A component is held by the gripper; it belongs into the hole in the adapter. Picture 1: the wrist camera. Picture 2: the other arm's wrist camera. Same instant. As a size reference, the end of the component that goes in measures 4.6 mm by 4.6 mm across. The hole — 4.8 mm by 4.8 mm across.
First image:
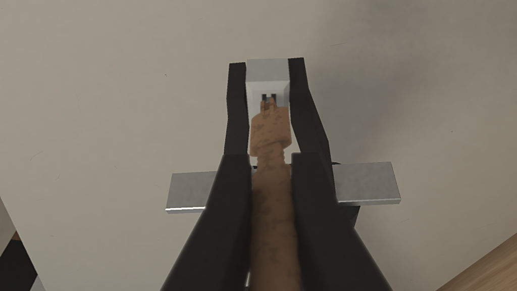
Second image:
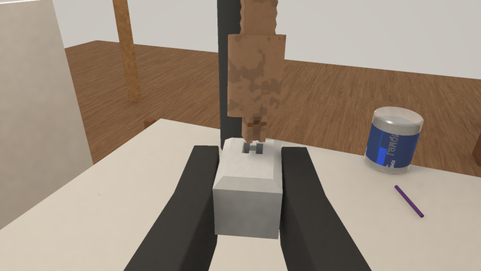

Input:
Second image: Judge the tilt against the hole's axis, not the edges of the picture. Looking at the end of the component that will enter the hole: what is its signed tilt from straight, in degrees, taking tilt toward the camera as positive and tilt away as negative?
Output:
8°
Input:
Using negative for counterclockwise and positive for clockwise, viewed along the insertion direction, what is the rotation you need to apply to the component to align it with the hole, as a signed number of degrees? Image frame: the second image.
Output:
+21°
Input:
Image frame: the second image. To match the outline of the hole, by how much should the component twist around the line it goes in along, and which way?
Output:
Clockwise, 21°.
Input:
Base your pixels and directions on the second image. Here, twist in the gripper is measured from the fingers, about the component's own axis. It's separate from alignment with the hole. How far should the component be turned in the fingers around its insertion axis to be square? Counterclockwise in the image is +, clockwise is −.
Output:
-21°
